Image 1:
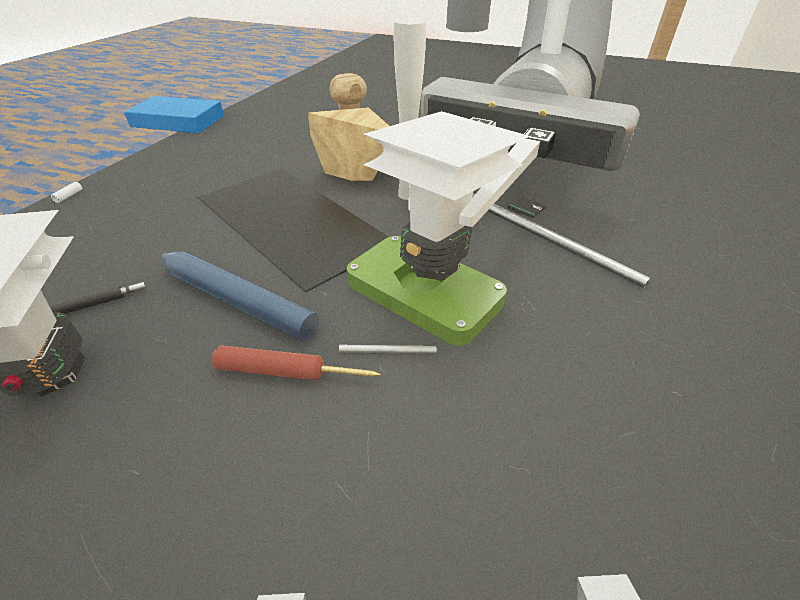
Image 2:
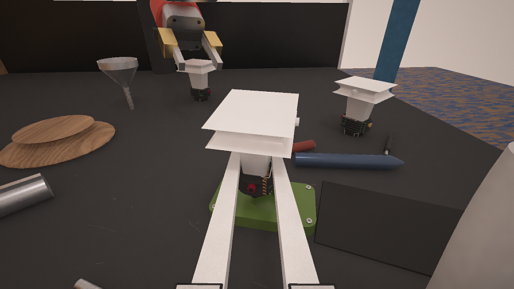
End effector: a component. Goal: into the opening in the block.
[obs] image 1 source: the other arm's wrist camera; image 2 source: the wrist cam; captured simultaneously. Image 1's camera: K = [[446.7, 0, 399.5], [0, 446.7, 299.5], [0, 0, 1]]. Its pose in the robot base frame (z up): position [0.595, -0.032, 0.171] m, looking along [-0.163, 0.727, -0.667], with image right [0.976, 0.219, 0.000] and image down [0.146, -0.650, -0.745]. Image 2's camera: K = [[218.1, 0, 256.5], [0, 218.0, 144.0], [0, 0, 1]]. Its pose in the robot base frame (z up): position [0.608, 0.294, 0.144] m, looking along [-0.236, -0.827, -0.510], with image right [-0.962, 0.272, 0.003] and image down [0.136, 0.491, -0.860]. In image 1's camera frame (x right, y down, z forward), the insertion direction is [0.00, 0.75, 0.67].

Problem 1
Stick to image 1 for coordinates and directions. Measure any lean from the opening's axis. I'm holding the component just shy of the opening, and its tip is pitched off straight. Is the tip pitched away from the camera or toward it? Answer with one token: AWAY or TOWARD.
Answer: TOWARD
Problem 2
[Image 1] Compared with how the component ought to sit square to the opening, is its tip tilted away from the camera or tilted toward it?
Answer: Toward it
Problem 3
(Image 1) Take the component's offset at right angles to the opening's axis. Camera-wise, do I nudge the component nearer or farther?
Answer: farther
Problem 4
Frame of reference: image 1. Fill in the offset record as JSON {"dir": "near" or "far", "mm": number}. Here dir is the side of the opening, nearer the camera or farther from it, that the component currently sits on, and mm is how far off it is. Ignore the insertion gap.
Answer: {"dir": "near", "mm": 6.3}
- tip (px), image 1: (432, 266)
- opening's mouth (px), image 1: (420, 274)
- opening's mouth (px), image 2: (268, 198)
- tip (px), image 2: (257, 185)
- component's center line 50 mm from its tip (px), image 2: (256, 135)
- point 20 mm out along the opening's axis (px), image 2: (268, 179)
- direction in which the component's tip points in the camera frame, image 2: [0.01, 0.81, 0.59]
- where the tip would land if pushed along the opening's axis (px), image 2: (257, 195)
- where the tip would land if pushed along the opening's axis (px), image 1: (431, 282)
